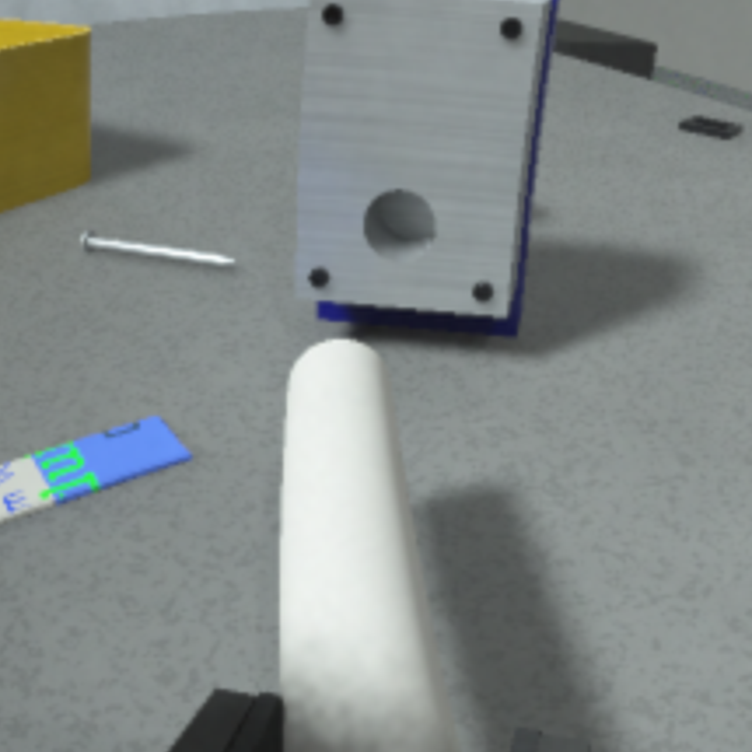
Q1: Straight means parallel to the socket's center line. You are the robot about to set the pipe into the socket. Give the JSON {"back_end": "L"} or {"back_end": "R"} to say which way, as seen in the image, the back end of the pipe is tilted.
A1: {"back_end": "R"}
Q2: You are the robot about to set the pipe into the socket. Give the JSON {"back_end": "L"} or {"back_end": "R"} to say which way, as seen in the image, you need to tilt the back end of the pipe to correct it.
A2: {"back_end": "L"}
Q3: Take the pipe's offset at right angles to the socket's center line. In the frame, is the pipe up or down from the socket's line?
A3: It's down from the line in the frame.
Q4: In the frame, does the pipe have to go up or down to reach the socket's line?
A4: It has to go up in the frame.
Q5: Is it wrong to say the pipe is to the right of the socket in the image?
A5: No
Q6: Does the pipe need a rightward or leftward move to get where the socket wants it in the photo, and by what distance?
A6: Leftward, 5.6 mm
